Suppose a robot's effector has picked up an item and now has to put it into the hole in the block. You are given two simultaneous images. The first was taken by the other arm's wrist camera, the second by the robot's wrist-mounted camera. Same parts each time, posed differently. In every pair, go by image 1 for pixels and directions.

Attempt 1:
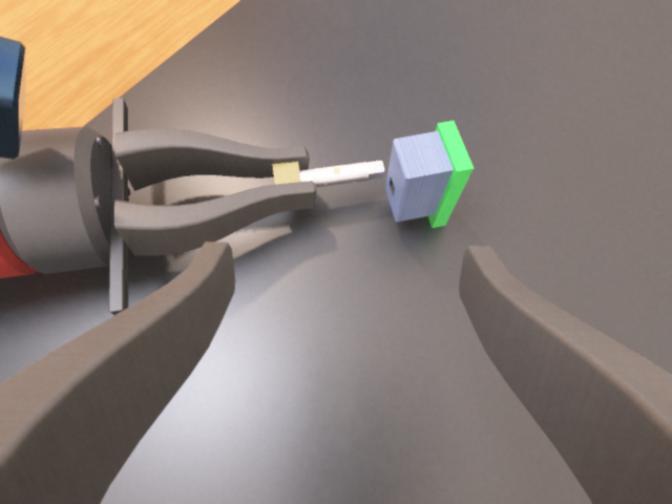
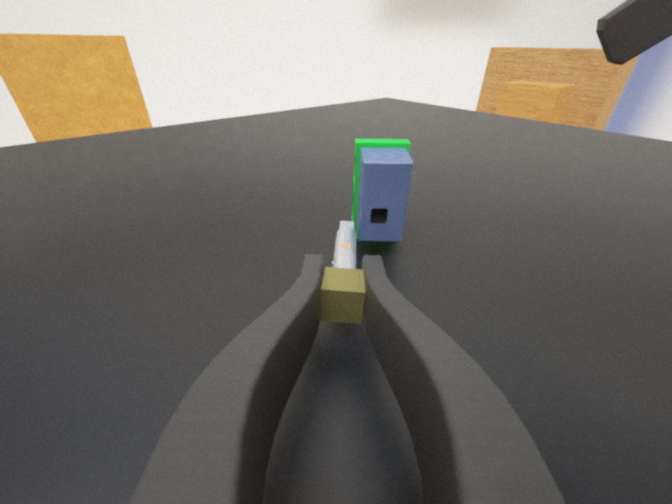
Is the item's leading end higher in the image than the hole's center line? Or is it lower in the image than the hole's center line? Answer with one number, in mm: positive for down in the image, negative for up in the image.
-10.4
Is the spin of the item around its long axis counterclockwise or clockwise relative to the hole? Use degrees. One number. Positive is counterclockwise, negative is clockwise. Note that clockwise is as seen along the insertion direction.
-2
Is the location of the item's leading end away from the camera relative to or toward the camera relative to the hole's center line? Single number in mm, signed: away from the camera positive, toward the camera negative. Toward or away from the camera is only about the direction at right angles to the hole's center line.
14.4
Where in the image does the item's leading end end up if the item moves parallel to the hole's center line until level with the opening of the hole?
[383, 169]
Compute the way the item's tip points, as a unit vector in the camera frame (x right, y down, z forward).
[0.99, -0.14, 0.08]
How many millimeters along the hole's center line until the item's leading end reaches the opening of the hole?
0.4 mm

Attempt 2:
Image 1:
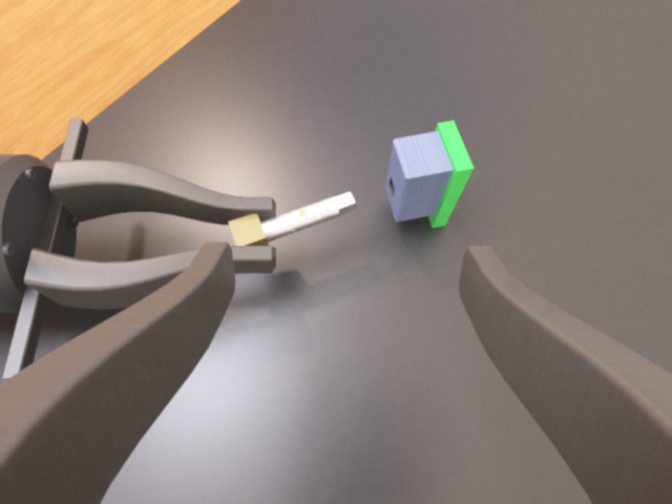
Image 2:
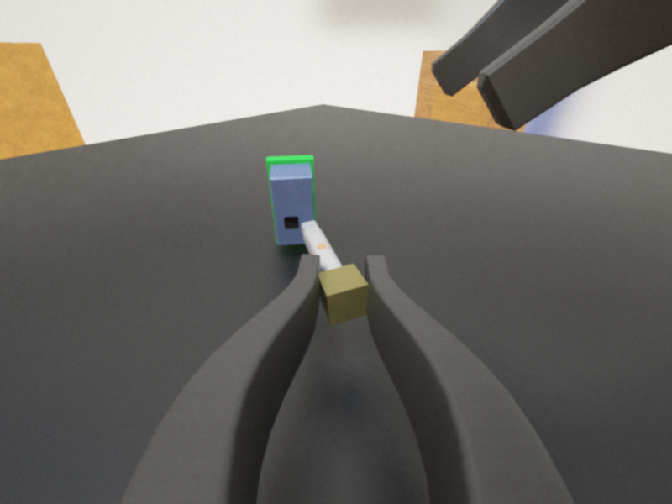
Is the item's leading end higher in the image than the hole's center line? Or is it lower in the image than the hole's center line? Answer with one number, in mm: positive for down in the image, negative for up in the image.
3.4
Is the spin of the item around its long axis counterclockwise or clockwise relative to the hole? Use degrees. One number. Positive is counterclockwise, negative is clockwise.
4
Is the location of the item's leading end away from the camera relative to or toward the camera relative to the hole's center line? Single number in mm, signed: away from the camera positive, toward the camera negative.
-12.7
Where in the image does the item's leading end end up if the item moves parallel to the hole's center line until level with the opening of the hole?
[398, 192]
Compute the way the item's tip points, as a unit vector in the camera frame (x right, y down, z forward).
[0.93, -0.34, 0.15]
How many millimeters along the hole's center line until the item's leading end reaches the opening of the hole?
24.0 mm

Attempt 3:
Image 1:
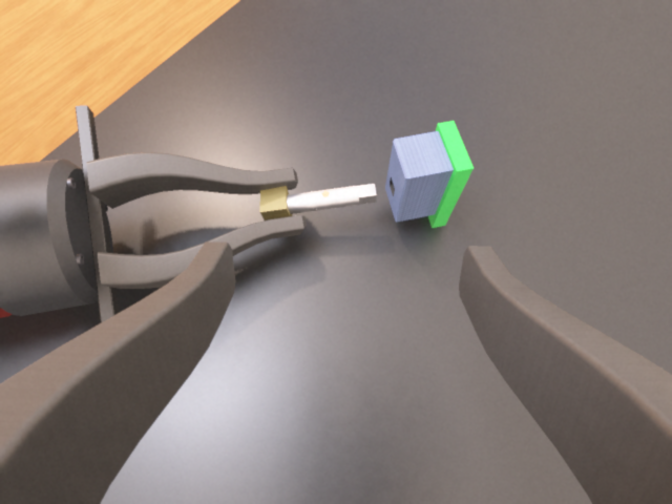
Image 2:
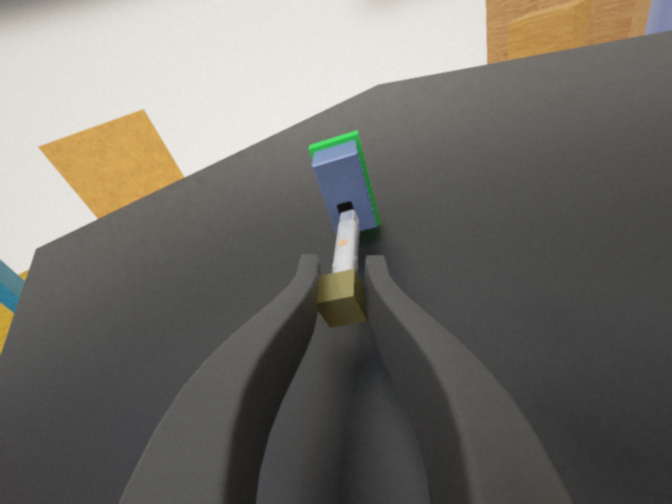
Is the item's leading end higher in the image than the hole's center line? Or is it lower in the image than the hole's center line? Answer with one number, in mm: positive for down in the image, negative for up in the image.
1.6
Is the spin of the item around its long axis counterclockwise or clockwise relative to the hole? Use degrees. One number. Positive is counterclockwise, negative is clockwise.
5
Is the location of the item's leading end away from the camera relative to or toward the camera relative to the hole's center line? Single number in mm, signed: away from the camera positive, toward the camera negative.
-1.0
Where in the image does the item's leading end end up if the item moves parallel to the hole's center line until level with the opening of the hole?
[392, 189]
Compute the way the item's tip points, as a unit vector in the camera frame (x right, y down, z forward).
[0.99, -0.13, -0.06]
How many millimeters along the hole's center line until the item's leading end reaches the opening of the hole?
9.6 mm
